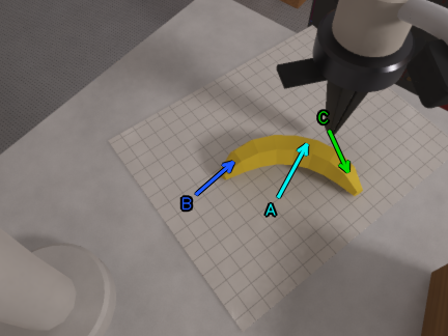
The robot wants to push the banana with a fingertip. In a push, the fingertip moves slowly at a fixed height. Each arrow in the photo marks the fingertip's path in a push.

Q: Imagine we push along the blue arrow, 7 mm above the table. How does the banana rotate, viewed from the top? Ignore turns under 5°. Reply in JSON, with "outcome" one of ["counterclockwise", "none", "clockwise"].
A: {"outcome": "clockwise"}
